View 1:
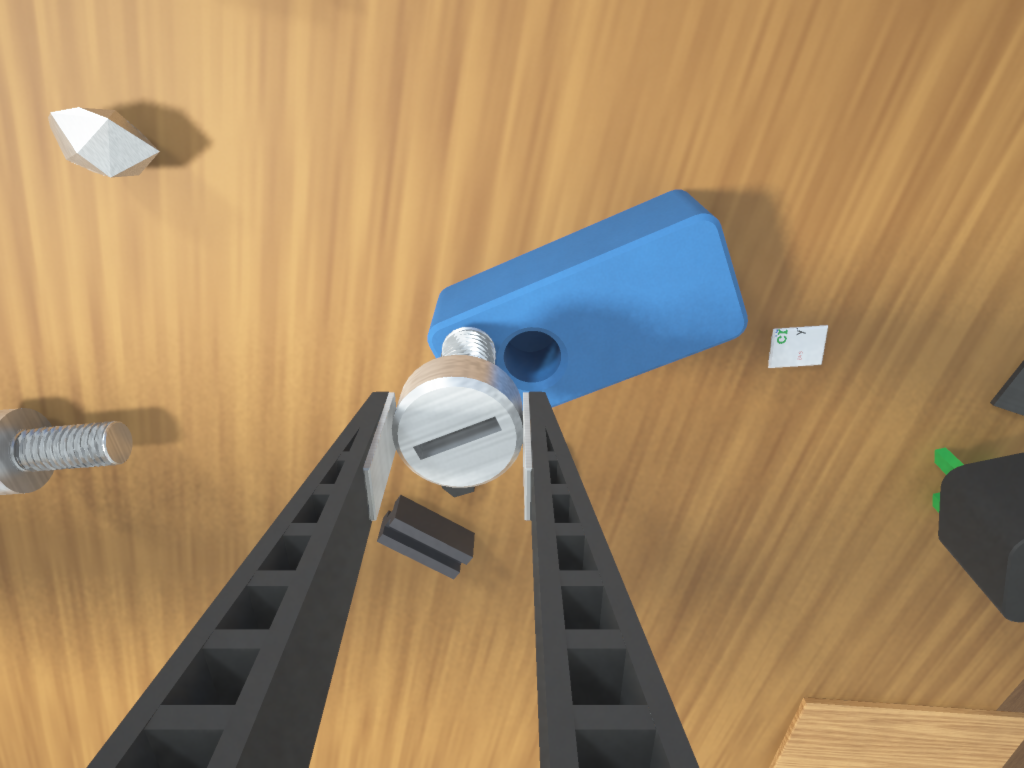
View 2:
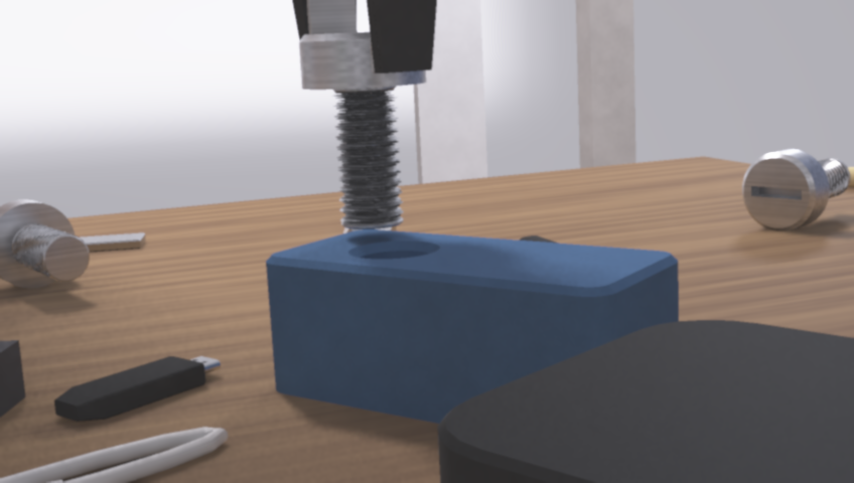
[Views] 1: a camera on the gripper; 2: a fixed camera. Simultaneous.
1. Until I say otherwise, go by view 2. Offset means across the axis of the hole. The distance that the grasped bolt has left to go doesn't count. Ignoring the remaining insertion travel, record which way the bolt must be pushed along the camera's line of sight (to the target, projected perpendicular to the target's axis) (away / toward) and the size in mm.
Toward, 18.7 mm
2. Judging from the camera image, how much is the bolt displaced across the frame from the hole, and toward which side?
4.9 mm toward the left
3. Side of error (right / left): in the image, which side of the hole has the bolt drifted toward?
Left
